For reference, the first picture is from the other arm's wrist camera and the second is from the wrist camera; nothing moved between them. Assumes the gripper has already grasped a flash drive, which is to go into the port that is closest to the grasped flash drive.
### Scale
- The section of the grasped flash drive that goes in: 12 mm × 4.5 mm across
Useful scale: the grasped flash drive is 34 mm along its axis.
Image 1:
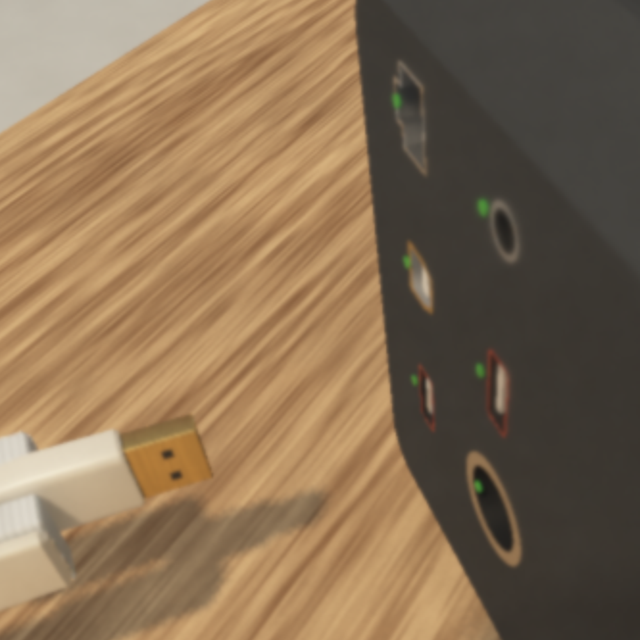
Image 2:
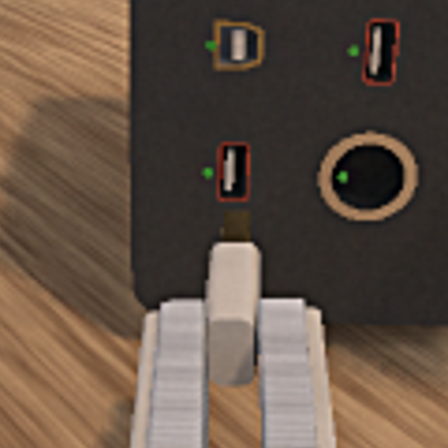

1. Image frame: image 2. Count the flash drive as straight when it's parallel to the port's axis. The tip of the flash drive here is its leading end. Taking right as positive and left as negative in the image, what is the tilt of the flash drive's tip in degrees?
2°
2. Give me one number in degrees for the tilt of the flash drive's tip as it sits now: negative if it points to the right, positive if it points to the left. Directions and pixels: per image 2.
-2°
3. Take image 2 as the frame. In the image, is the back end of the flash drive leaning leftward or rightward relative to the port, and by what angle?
Leftward, 2°
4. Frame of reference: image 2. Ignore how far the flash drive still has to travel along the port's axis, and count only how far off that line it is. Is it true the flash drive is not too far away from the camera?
Yes
